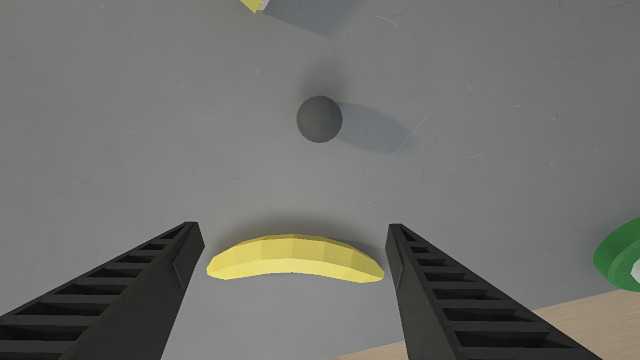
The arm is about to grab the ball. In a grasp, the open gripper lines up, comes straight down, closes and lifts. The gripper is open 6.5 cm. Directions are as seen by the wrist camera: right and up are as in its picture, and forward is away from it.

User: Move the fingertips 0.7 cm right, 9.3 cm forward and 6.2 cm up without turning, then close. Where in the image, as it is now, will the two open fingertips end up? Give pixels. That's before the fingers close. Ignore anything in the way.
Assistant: (270, 117) and (364, 118)

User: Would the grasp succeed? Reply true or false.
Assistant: true

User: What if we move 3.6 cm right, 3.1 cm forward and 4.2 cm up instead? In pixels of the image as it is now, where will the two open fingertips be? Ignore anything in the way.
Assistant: (308, 130) and (449, 131)

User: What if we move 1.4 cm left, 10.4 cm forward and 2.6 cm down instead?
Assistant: (244, 242) and (333, 243)

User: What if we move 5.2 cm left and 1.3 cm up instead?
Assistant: (53, 197) and (237, 199)

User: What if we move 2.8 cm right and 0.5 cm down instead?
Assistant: (282, 248) and (467, 250)

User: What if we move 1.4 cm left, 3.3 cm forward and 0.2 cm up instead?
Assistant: (202, 216) and (340, 218)

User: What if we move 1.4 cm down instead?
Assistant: (201, 274) and (386, 276)

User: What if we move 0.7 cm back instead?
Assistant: (193, 238) and (391, 240)

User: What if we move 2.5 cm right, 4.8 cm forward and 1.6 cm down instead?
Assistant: (288, 247) and (411, 248)
